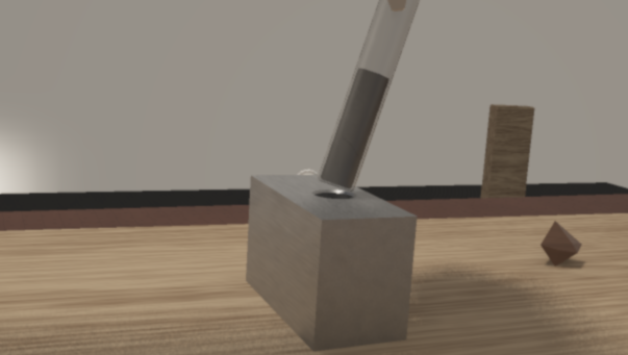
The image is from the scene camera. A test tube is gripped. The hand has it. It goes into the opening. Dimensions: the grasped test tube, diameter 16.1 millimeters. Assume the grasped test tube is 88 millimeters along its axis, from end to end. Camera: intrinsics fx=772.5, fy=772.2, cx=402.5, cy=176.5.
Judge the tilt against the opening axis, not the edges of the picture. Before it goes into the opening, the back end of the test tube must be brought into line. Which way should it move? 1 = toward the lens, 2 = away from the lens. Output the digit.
1
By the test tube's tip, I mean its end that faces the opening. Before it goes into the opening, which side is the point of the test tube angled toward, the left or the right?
It's angled toward the left.
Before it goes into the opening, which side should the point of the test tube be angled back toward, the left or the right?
It should be angled back toward the right.
